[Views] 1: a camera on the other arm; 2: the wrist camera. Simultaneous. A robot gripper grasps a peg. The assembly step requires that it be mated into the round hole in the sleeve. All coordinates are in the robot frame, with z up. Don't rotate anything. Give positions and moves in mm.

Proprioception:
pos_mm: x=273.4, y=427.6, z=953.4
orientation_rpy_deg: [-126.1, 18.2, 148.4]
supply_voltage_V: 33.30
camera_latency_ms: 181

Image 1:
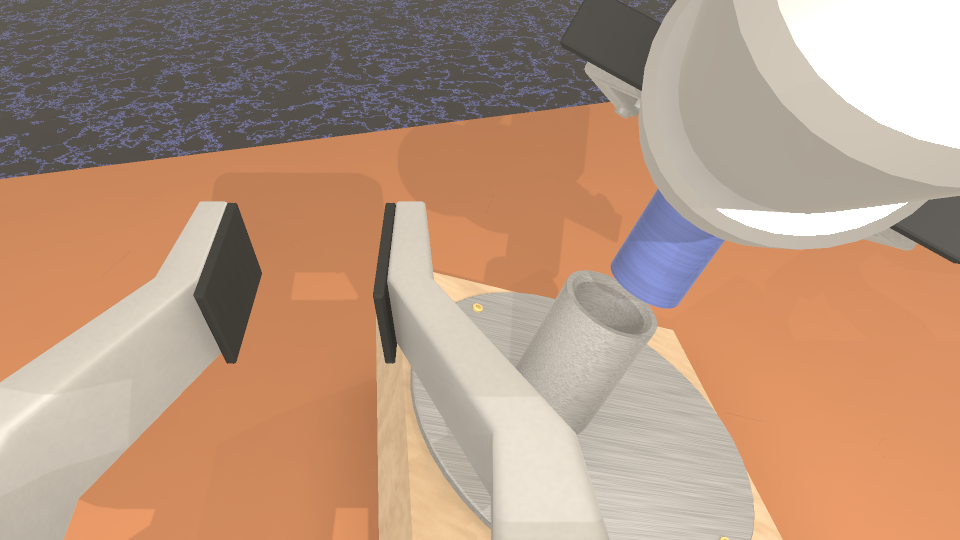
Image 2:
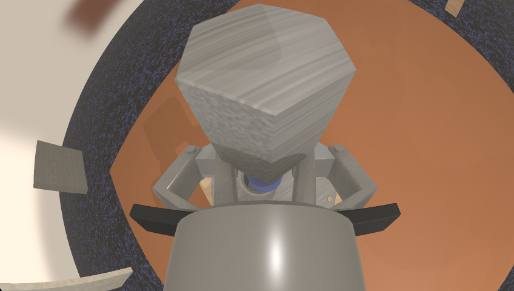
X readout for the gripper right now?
273.4 mm

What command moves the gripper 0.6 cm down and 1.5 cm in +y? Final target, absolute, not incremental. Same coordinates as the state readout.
x=273.4, y=442.6, z=947.4
